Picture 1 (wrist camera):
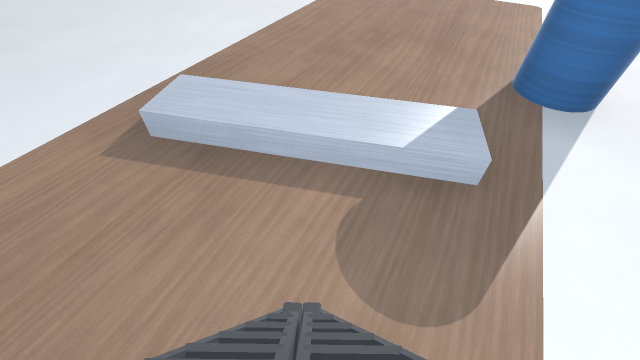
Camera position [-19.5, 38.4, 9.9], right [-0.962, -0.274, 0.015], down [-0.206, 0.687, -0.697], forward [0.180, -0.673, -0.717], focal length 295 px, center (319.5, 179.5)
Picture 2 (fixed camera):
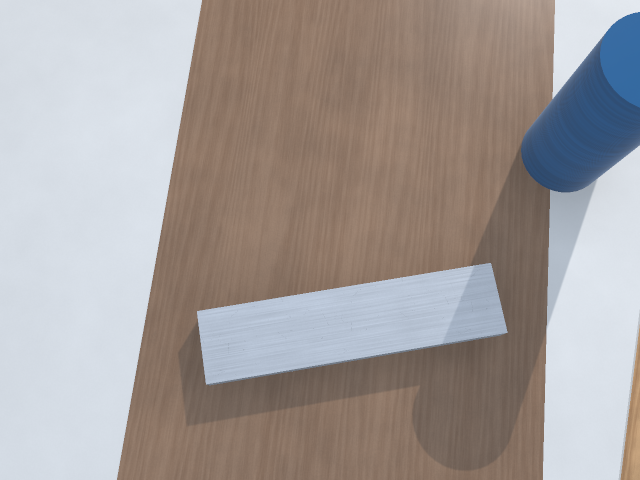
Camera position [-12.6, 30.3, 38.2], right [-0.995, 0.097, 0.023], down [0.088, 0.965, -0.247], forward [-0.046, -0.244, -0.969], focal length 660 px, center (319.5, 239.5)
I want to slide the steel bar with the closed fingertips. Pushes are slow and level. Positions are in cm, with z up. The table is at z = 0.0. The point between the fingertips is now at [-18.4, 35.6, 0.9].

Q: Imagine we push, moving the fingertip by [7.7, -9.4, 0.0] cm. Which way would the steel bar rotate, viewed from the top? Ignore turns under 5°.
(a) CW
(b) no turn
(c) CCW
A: a

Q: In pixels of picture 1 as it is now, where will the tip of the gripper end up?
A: [222, 109]

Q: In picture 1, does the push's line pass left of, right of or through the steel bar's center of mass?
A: Left of it

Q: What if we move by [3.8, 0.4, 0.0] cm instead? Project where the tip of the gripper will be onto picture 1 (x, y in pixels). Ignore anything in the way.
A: [180, 298]

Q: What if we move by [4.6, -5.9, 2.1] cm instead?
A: [238, 122]
